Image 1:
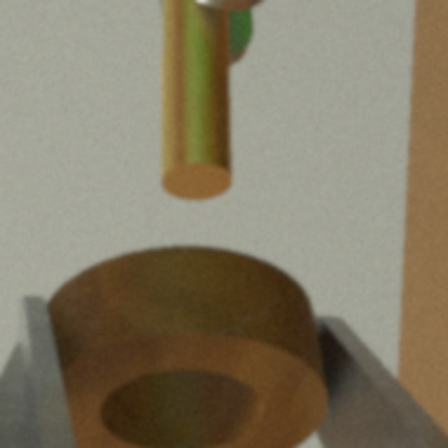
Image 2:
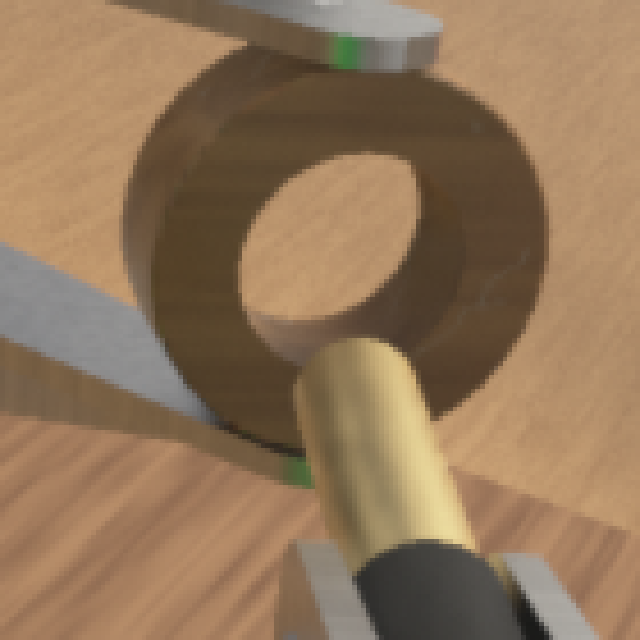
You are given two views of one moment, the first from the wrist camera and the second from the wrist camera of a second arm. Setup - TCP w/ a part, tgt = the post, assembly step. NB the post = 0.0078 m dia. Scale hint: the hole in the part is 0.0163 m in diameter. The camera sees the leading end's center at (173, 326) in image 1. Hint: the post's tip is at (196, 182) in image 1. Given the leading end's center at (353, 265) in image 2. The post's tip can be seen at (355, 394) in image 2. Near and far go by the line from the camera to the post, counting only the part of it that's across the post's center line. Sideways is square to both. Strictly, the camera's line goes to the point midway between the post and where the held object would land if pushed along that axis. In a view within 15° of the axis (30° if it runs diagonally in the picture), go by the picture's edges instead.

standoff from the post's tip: 0.018 m
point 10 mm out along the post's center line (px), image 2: (336, 334)
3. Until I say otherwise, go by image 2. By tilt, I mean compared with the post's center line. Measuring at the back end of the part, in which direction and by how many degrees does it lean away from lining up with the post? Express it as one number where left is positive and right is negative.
+9.0°
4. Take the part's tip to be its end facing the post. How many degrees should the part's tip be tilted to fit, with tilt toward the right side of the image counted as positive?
-9.0°
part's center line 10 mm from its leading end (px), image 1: (179, 405)
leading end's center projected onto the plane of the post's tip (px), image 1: (174, 189)
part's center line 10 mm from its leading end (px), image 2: (314, 220)
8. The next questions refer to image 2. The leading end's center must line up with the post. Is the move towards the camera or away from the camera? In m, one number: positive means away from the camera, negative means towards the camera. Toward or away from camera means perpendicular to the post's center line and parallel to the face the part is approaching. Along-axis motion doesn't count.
0.001
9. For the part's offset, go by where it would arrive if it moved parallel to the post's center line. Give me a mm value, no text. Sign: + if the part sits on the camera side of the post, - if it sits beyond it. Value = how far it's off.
1
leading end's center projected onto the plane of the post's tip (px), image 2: (387, 365)
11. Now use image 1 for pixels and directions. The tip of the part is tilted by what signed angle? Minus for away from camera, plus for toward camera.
-8.4°
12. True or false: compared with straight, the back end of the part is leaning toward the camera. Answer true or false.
true
